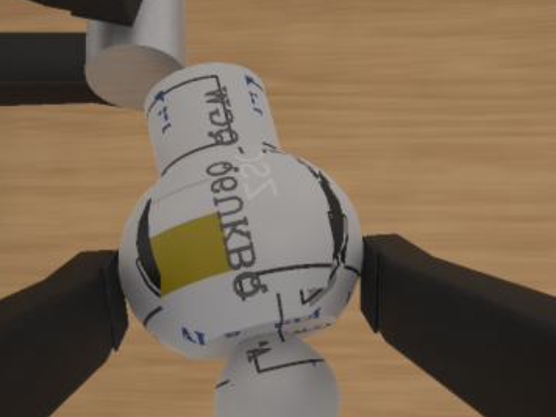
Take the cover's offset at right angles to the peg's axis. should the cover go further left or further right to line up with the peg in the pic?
further left
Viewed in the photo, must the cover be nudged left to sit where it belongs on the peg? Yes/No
Yes
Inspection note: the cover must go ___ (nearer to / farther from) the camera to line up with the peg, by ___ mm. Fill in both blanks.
Farther from, 4.0 mm
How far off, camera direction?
4.0 mm too close to the camera.
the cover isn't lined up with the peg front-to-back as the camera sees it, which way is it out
forward, toward the camera
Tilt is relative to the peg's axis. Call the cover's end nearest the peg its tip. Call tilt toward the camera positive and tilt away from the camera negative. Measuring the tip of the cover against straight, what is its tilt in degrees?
+3°
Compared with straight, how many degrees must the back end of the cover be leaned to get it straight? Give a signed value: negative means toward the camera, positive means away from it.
-3°
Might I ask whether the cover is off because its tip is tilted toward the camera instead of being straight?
Yes
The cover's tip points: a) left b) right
a
